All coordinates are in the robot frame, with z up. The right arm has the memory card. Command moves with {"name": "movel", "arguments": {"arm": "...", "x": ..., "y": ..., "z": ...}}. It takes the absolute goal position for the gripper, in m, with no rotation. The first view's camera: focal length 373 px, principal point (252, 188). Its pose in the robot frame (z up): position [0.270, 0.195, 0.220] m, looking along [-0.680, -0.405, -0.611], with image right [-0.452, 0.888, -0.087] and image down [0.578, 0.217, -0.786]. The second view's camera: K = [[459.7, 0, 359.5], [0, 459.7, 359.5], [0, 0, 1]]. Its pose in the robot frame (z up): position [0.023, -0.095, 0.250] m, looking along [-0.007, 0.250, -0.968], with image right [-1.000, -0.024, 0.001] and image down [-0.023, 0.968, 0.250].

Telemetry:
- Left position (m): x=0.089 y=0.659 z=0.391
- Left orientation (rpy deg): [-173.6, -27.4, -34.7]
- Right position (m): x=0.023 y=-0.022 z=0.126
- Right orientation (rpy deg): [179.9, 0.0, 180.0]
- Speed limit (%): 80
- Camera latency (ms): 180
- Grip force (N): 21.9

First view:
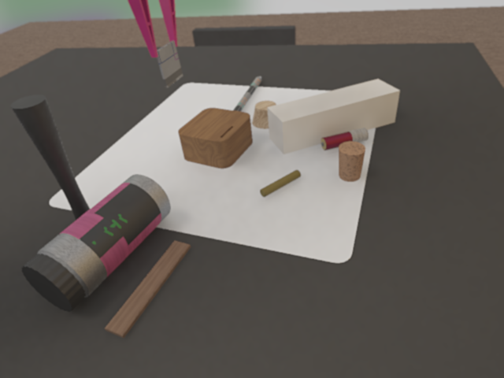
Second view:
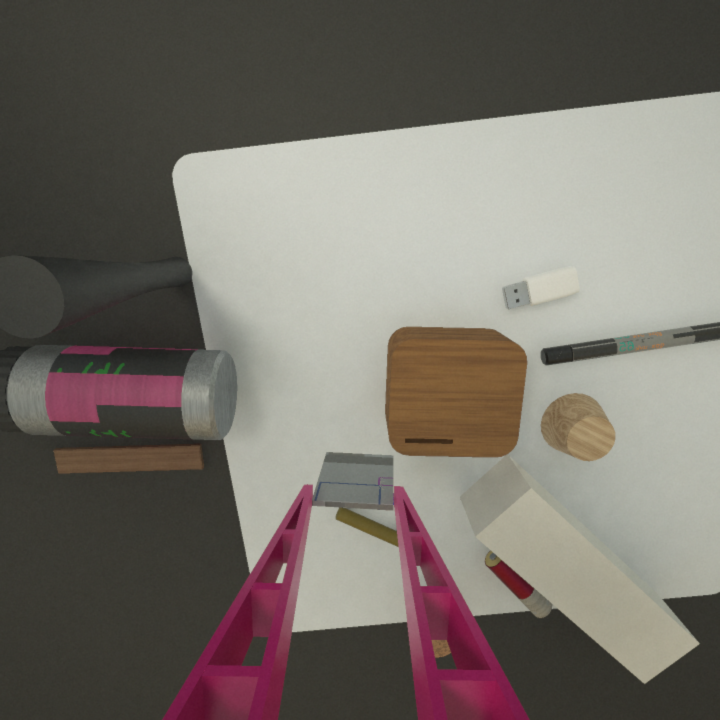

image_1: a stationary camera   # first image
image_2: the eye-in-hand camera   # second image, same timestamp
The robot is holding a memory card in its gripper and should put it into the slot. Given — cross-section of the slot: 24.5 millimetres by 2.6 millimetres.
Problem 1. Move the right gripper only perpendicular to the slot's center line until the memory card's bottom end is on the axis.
{"name": "movel", "arguments": {"arm": "right", "x": -0.013, "y": 0.001, "z": 0.126}}
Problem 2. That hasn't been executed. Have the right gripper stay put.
{"name": "movel", "arguments": {"arm": "right", "x": 0.023, "y": -0.022, "z": 0.126}}
